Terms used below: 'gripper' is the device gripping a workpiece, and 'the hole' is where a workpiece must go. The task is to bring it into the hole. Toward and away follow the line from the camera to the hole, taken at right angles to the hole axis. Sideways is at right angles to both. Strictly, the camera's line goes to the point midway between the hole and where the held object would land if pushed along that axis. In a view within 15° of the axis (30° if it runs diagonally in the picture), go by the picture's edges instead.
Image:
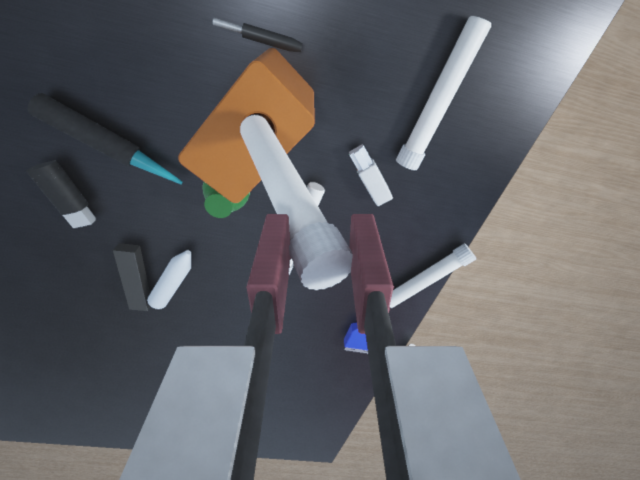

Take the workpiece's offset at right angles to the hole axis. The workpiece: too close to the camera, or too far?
Too close
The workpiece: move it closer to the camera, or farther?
Farther
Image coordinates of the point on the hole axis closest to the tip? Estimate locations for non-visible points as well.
[257, 133]
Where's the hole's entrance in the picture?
[258, 129]
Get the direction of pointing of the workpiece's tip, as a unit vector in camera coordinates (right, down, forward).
[-0.37, -0.67, 0.64]
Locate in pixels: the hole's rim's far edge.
[252, 143]
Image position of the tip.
[254, 128]
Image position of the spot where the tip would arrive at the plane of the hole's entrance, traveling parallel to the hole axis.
[255, 125]
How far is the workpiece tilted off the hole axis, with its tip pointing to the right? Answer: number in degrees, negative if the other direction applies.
-23
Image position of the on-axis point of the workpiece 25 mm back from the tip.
[267, 153]
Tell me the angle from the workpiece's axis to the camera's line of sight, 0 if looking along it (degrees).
28
